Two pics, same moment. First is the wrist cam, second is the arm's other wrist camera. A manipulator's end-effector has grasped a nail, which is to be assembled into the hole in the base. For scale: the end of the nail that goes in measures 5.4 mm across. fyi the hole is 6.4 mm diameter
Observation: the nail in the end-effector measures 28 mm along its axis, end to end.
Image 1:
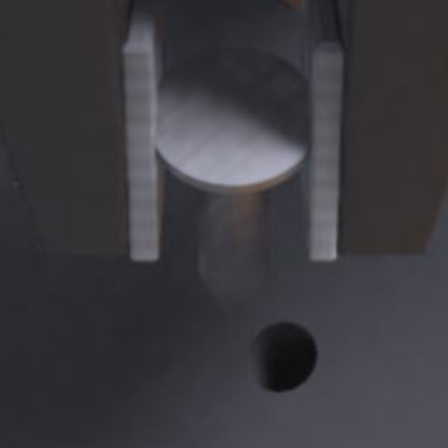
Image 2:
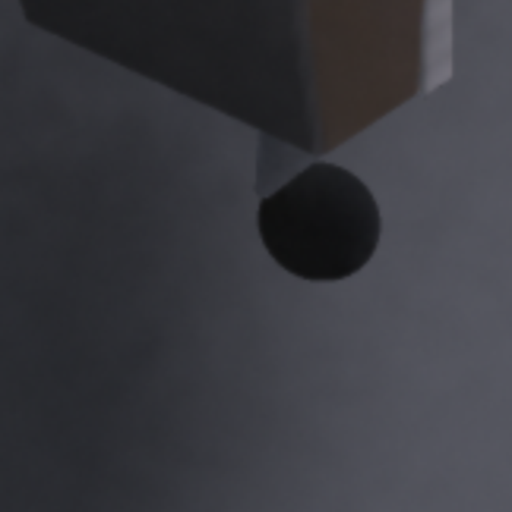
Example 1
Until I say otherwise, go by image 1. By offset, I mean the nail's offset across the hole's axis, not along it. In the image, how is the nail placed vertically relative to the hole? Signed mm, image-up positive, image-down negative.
+2 mm
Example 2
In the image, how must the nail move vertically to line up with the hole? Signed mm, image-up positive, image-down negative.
-2 mm
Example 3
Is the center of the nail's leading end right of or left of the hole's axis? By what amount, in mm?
left, 3 mm
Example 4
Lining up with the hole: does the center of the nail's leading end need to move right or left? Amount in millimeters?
right, 3 mm
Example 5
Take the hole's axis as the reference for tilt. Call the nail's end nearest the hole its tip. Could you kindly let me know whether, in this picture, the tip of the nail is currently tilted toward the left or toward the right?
The tip is tilted toward the left.
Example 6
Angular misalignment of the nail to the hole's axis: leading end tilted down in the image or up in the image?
down
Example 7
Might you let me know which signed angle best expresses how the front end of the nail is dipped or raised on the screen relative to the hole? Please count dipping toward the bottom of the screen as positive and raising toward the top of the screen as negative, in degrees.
+10°
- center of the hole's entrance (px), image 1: (281, 356)
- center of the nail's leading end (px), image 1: (233, 317)
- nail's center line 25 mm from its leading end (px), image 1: (233, 138)
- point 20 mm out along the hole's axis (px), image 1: (207, 275)
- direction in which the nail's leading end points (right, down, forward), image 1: [0.00, 0.51, 0.86]
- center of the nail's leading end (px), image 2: (262, 191)
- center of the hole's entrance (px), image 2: (319, 221)
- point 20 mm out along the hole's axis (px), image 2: (419, 90)
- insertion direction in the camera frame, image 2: [-0.24, 0.31, 0.92]
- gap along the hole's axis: 5 mm
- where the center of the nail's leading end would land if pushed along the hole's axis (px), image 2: (245, 217)
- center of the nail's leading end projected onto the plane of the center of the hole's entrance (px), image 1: (249, 334)
